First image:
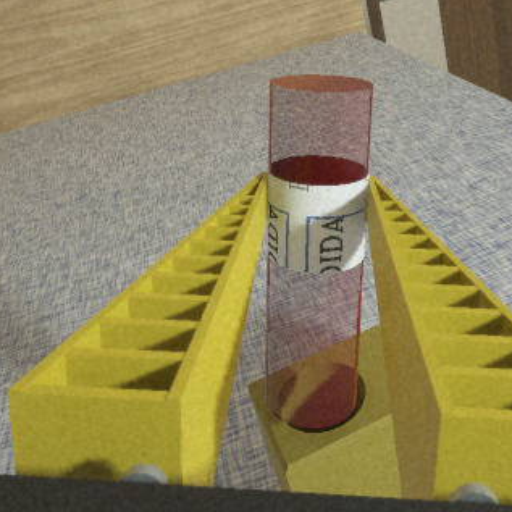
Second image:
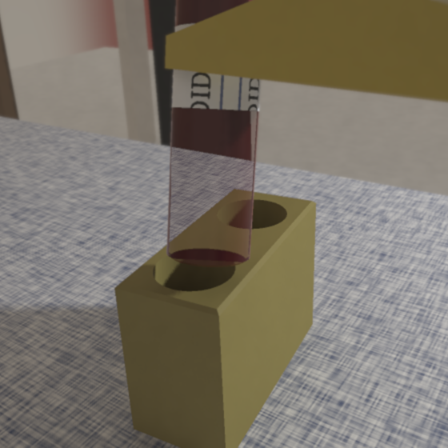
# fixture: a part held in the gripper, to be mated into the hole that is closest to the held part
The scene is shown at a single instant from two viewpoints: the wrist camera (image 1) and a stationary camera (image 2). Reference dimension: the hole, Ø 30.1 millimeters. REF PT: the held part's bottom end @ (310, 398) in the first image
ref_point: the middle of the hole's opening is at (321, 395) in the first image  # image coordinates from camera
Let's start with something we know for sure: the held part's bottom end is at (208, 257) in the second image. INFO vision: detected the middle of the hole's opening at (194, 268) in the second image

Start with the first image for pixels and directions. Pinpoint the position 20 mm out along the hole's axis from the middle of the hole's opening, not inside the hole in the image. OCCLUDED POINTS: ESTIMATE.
(308, 348)
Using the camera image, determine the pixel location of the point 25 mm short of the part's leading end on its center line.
(312, 326)
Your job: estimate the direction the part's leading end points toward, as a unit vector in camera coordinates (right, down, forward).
[-0.02, 0.97, 0.23]
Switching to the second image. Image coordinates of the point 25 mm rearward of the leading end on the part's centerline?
(211, 184)
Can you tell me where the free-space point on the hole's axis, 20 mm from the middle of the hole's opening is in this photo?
(190, 219)
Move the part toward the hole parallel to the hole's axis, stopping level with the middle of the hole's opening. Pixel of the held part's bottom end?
(209, 281)
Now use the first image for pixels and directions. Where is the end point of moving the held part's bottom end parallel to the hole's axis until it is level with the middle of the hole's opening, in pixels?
(316, 421)
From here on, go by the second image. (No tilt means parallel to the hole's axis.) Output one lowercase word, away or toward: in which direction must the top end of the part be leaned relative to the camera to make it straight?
toward
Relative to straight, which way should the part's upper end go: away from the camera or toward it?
Its upper end should go toward the camera.
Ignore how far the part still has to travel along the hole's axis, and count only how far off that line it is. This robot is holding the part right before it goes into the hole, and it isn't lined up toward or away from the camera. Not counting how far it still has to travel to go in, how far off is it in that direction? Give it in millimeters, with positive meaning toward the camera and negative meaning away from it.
+9.5 mm
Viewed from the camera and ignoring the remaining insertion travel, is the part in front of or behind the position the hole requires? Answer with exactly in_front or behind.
in_front
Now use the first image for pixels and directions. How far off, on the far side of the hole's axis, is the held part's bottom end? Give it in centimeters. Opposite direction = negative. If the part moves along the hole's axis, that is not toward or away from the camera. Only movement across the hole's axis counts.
-1.01
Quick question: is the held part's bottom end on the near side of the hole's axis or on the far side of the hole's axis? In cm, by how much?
1.01 cm to the near side
